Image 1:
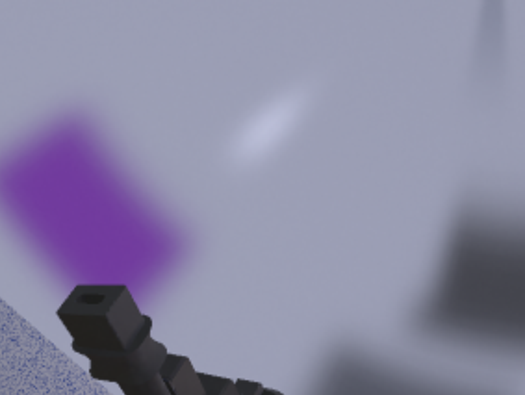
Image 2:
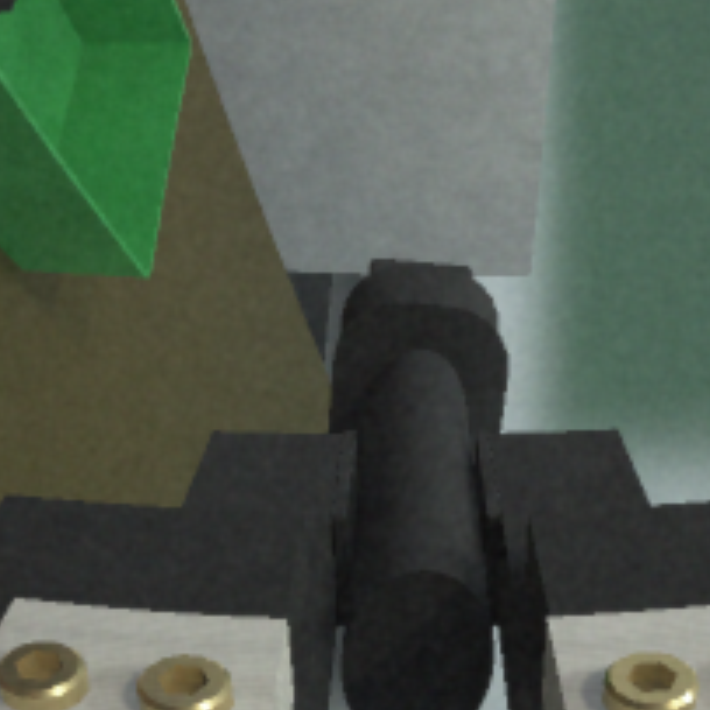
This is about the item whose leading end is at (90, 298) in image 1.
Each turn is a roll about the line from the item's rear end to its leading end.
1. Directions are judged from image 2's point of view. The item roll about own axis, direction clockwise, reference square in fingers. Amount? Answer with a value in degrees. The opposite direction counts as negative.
+6
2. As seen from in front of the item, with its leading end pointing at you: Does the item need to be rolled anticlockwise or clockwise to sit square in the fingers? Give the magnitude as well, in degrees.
6° clockwise
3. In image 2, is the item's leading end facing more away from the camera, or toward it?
Away
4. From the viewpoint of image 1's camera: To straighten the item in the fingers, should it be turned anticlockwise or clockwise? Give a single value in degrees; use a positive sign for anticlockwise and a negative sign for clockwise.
-6
